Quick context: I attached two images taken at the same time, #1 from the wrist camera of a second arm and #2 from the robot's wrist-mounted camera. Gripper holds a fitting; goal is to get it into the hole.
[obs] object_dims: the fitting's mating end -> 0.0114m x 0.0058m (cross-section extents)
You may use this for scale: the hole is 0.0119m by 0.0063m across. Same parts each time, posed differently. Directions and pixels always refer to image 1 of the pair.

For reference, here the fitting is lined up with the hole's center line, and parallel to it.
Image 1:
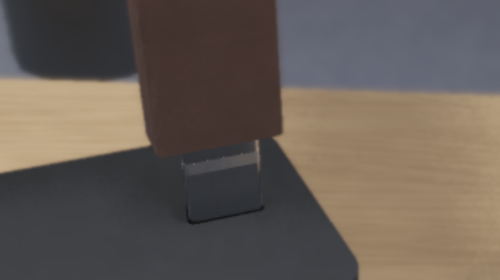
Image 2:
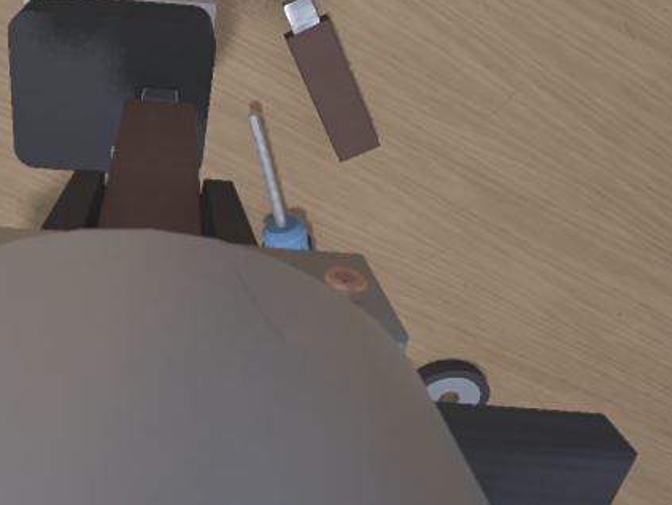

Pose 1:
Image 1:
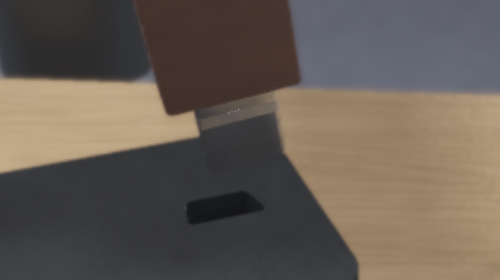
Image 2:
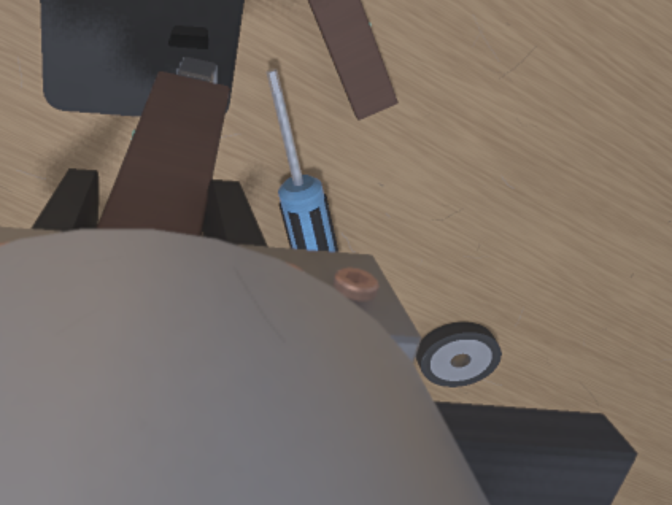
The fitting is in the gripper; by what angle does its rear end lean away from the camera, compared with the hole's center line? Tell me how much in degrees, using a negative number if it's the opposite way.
-11
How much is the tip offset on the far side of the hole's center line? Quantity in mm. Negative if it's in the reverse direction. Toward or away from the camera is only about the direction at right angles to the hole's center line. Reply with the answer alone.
-4.0
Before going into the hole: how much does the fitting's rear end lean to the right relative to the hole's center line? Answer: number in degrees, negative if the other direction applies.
-6
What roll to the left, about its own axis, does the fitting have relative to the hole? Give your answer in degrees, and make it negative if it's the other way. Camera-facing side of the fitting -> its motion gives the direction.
5

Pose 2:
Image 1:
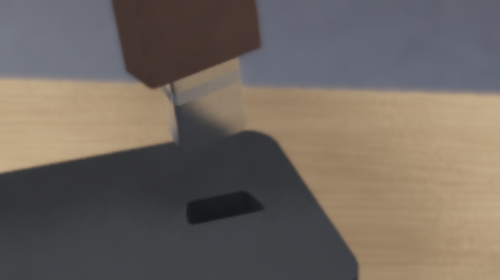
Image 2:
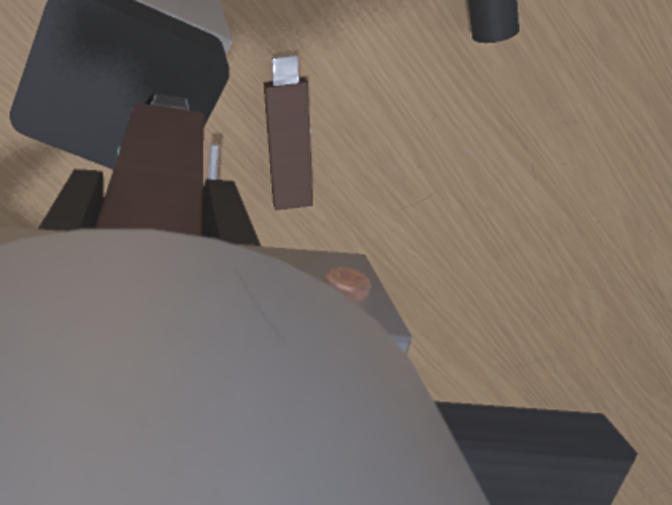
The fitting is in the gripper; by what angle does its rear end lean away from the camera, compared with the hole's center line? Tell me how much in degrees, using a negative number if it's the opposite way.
-1
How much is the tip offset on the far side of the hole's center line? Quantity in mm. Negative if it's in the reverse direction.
4.8
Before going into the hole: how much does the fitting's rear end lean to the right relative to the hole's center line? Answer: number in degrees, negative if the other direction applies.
-3
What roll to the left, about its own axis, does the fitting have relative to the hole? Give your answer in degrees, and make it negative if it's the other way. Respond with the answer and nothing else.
-16

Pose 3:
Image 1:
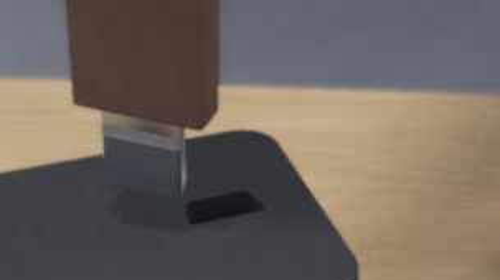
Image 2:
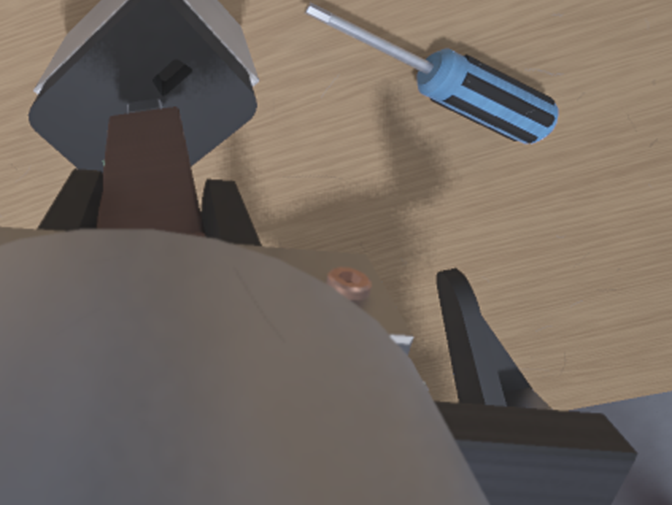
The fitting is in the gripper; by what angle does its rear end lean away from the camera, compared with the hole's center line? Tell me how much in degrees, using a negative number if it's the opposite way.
1
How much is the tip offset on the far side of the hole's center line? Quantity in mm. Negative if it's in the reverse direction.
-2.7
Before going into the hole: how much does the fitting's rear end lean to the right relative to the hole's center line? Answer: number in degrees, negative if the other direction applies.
5
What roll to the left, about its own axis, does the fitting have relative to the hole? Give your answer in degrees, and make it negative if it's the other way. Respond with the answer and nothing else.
35
